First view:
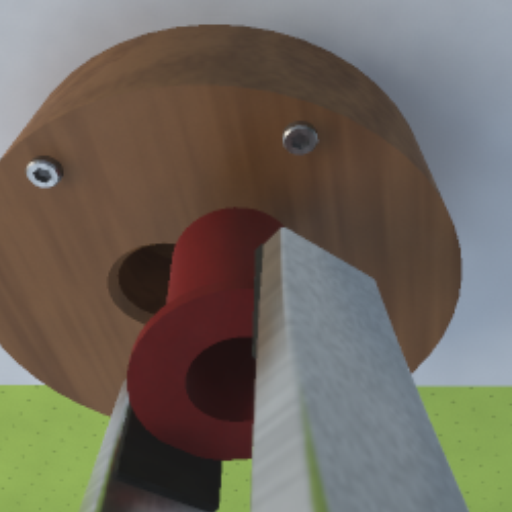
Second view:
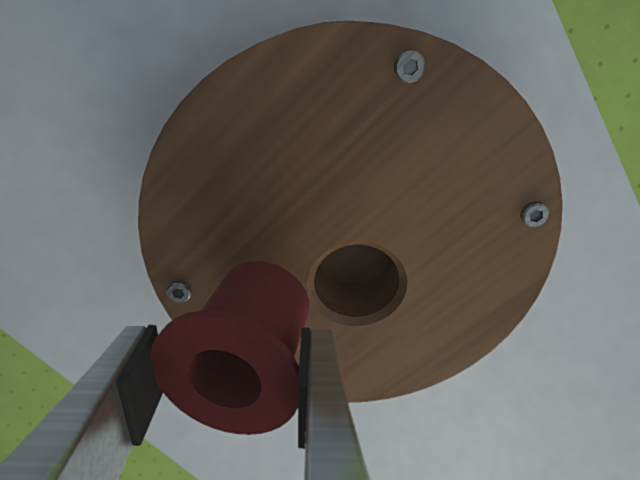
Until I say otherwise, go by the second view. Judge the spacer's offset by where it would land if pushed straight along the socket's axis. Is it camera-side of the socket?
Yes.
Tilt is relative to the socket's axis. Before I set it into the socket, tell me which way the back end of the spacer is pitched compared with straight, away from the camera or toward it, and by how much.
Away from the camera by 2°
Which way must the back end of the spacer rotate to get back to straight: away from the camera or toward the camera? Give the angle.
Toward the camera, 2°
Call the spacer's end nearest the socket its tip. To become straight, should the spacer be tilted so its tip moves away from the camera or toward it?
It should be tilted so its tip moves away from the camera.
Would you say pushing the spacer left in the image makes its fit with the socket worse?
Yes
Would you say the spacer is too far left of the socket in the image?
Yes
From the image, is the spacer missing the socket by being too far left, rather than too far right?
Yes
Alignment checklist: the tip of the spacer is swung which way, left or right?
right
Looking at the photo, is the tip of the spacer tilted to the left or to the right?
To the right.
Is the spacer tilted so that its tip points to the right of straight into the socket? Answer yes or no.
yes
